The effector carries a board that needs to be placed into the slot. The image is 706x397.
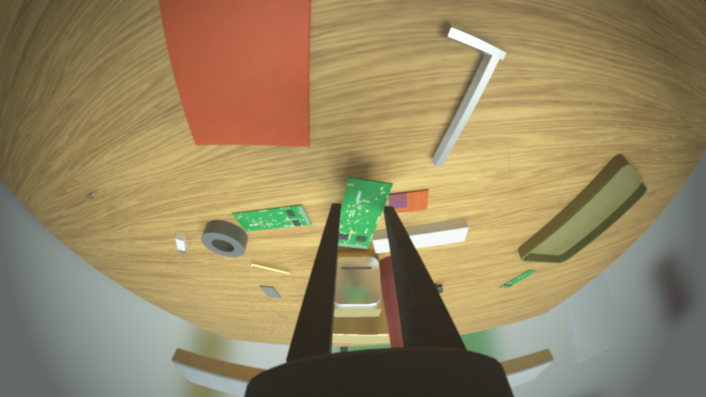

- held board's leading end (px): (350, 246)
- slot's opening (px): (356, 268)
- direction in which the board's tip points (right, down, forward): [-0.18, 0.70, 0.69]
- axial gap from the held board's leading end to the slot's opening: 46.4 mm
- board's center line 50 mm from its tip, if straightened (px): (349, 207)
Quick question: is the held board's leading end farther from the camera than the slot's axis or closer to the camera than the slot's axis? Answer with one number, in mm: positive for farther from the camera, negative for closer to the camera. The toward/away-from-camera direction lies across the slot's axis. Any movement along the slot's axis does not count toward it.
-2.5
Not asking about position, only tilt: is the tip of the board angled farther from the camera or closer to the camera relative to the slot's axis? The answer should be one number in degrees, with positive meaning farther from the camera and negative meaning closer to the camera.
-6
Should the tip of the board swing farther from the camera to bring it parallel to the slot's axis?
yes
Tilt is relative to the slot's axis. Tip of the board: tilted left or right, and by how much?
Left by 11°
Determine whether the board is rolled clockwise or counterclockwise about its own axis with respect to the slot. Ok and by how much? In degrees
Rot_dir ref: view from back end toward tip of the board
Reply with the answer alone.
clockwise, 1 deg
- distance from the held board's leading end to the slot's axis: 6.2 mm
